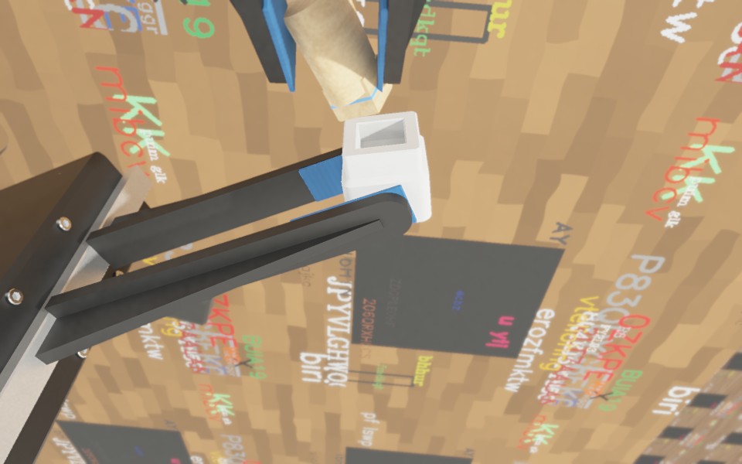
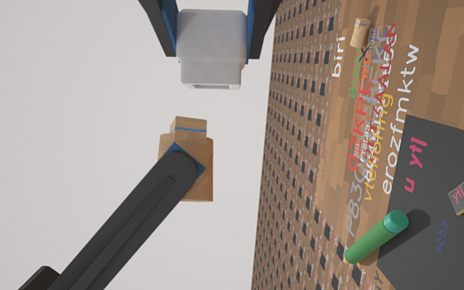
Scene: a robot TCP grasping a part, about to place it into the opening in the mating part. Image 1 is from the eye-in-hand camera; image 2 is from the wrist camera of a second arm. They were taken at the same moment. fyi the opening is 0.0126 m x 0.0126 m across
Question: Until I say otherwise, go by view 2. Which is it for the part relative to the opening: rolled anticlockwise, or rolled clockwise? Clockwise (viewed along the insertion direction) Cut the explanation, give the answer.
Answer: Clockwise

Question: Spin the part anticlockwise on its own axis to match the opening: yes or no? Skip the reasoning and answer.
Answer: Yes

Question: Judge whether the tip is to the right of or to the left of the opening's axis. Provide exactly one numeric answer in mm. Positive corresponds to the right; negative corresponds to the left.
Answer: -8.4

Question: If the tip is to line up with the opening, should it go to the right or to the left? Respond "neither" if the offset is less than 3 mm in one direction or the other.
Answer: Right

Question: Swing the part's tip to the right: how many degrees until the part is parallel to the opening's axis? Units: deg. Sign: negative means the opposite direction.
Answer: -1

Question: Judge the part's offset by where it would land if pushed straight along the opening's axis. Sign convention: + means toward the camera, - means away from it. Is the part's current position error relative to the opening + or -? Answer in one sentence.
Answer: The error is +.

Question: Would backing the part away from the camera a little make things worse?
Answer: No

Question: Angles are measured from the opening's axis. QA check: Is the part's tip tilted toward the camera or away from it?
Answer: The tip is tilted 17° away from the camera.

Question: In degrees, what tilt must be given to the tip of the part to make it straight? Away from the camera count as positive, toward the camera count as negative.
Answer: -17°

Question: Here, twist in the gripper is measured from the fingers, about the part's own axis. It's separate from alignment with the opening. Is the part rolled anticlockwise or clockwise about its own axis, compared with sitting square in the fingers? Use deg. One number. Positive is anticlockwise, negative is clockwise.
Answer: -20
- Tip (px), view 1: (366, 104)
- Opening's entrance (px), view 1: (380, 132)
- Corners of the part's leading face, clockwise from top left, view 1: (355, 96), (391, 87), (378, 113), (340, 121)
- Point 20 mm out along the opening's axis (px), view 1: (371, 60)
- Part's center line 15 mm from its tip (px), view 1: (338, 48)
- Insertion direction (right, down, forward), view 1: [0.12, 0.75, 0.65]
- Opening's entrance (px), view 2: (212, 87)
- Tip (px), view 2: (188, 121)
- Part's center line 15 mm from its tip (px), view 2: (185, 163)
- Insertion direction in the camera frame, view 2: [0.03, -1.00, -0.07]
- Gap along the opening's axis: 12.9 mm
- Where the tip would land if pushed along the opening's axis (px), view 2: (188, 85)
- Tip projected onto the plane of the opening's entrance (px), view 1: (372, 150)
